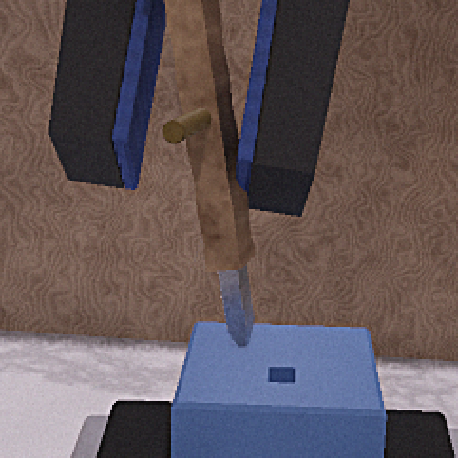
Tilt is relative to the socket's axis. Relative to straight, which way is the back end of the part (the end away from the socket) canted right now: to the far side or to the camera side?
Far side
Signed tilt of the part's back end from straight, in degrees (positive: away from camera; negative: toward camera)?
+2°
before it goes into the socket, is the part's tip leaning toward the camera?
yes
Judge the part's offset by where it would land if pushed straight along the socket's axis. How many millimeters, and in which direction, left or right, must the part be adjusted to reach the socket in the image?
4.1 mm, right
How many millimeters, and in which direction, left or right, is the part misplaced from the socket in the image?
4.1 mm, left
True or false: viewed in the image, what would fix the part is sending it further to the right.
True
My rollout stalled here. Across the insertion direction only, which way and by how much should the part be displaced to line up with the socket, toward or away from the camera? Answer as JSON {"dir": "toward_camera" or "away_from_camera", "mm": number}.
{"dir": "toward_camera", "mm": 6.6}
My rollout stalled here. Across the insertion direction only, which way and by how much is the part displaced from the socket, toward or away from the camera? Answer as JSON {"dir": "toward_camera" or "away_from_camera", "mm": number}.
{"dir": "away_from_camera", "mm": 6.6}
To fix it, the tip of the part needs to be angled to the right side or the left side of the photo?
It needs to be angled to the left side.
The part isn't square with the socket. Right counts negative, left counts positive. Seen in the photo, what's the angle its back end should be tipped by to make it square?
-10°
